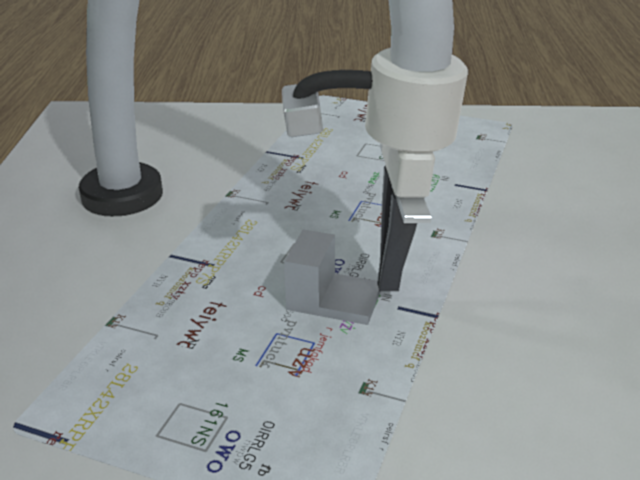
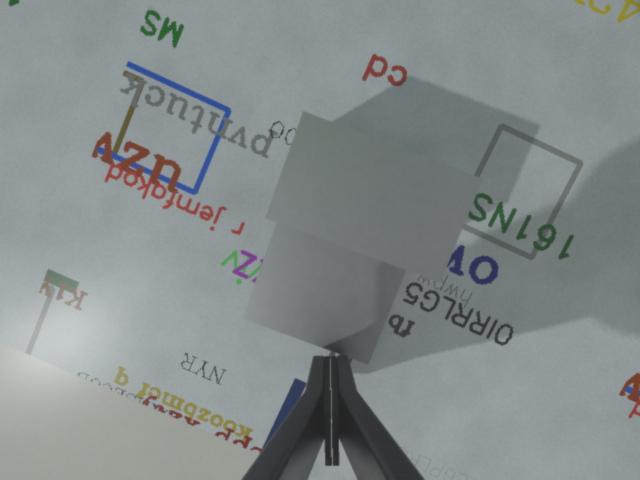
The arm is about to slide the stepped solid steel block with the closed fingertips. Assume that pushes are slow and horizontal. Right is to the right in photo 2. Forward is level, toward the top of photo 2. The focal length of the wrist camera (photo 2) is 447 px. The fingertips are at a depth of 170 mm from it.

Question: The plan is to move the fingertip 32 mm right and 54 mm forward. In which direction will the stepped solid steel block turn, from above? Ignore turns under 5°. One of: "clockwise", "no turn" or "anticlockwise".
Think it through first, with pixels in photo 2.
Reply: The push goes from (330, 378) to (419, 237).
In photo 2, it goes mostly up.
The center of mass is at (355, 218).
The push's line passes right of the center of mass.
Pushing up, right of the center of mass, turns it counterclockwise.
Answer: anticlockwise
